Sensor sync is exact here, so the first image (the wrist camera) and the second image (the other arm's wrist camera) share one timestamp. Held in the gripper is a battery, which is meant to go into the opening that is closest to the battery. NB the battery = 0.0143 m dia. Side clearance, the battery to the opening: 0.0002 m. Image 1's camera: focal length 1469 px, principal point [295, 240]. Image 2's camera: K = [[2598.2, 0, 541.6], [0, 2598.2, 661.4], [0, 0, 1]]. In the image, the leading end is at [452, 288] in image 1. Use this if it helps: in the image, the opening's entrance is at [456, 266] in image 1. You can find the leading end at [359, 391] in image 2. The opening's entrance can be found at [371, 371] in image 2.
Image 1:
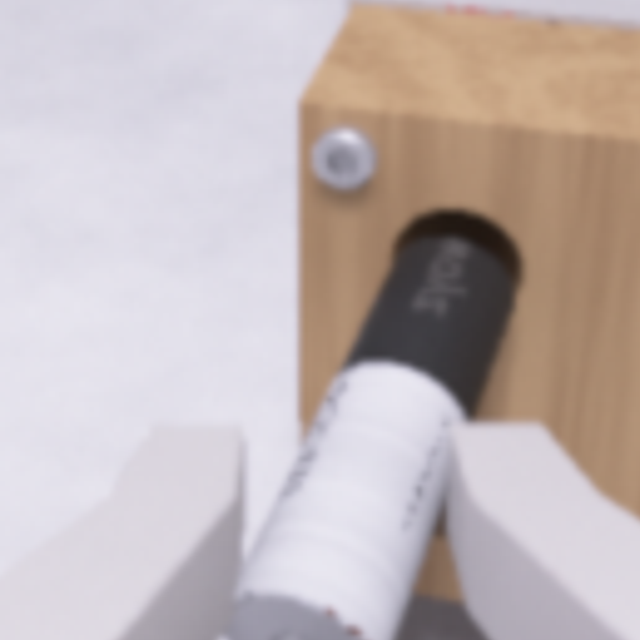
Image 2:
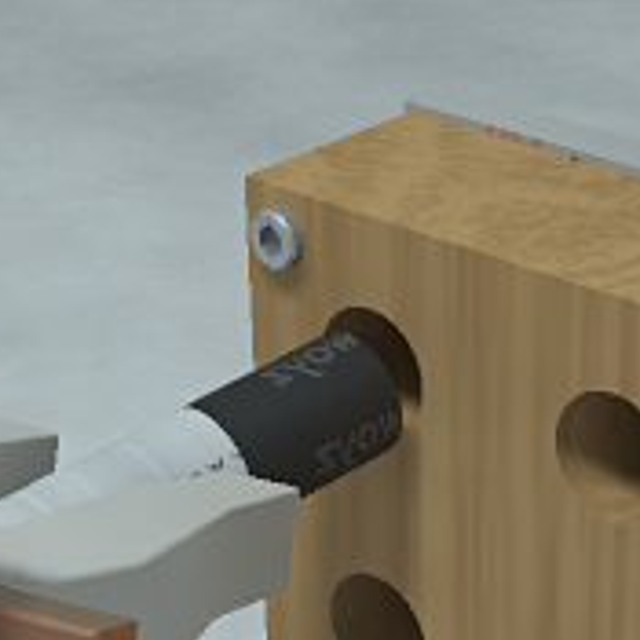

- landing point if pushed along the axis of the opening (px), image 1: [455, 278]
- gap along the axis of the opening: 2.0 mm
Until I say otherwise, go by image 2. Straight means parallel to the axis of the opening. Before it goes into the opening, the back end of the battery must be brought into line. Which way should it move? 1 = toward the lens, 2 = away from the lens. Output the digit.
1
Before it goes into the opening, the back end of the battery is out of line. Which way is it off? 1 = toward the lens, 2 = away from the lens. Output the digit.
2
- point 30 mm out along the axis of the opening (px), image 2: [171, 467]
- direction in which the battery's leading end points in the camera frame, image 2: [0.69, -0.45, 0.56]
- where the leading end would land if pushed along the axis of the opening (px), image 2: [371, 385]
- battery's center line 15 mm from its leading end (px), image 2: [254, 447]
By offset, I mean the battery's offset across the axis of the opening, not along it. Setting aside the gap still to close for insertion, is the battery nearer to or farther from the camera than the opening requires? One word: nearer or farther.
farther
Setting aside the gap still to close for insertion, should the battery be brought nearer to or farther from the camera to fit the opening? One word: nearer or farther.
nearer
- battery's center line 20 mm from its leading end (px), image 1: [399, 411]
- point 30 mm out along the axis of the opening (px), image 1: [403, 437]
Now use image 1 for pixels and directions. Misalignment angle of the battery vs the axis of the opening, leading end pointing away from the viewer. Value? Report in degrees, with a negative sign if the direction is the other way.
-7
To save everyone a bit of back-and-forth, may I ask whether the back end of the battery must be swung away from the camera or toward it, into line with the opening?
Toward
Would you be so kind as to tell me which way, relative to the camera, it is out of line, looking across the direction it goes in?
Away from the camera
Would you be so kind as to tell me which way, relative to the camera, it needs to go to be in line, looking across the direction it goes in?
Toward the camera
